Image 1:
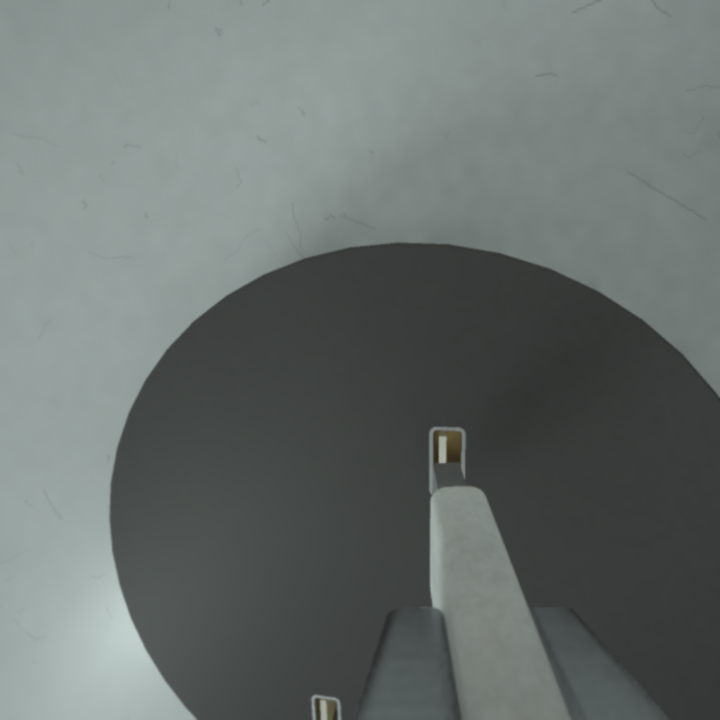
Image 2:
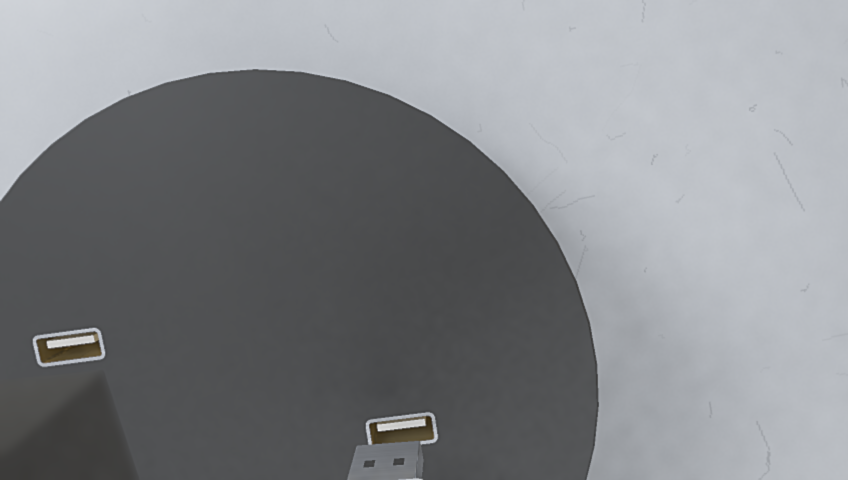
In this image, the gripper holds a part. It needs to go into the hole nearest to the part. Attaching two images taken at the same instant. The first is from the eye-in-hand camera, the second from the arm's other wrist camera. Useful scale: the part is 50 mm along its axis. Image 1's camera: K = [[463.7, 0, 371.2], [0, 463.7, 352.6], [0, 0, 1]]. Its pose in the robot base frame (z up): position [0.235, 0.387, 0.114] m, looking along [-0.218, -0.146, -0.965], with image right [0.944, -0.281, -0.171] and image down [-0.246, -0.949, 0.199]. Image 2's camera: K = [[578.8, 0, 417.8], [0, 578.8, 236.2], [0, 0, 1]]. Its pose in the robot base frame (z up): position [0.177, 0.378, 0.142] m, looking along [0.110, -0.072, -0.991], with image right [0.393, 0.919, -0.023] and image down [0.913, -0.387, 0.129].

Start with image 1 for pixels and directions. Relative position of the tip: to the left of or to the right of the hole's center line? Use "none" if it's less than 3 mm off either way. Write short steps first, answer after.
Tip at (445,493), hole at (447,462)
Gap along the axis ≈ 8.6 mm
Pushed straight in, it lands at (446,471)
Its miss has a component of 0.7 px to the left
Scale that way ≈ 5.47 px/mm
Offset = 0.7 / 5.47 = 0.1 mm
So: none

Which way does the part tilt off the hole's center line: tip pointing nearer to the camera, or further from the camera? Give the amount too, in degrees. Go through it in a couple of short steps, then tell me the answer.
Tip at (445,493)
30 mm back along its center line: (483,654)
If it were straight, that would be at (440,633)
The difference has a component of 17.7 px further from the camera
At about 8.06 px/mm, that's 17.7 / 8.06 = 2.2 mm
Its rear end leans asin(2.2 / 30) = 4° that way, so its tip points nearer to the camera
So: Nearer, 4°

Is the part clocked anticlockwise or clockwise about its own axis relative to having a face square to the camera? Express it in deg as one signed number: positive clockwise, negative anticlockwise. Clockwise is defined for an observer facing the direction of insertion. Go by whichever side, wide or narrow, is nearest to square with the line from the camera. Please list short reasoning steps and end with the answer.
Across its tip, its midline runs from (432,494) to (458,493)
Square to the camera, that would run from (432,496) to (458,491)
So it's rolled about 12° clockwise
So: 12

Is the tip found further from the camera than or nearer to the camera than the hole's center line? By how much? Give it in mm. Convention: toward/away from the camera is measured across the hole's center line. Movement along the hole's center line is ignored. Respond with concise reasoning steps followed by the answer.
Image 1: tip at (445,493), hole at (447,462)
Image 2: tip at (390,452), hole at (401,431)
Let g be the gap along the axis, d the offset away from image 1's camera, and s the offset to the right in image 1
s ≈ -0.1 mm
In image 1 it looks 5.1 mm out along the axis: 0.42 g + 0.91 d = 5.1
In image 2 it looks -1.7 mm across the axis (right is positive): -0.98 d + 0.22 s = -1.7
Solving: g = 8.4 mm, d = 1.7 mm
So: Further, 1.7 mm

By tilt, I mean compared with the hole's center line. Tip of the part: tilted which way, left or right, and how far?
9° to the left

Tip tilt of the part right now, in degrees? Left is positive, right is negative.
+9°
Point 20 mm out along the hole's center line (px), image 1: (445,522)
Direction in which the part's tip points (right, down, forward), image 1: [0.02, -0.27, 0.96]
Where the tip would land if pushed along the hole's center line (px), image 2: (393,431)

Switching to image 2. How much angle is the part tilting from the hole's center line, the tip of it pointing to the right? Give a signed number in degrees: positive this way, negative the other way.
2
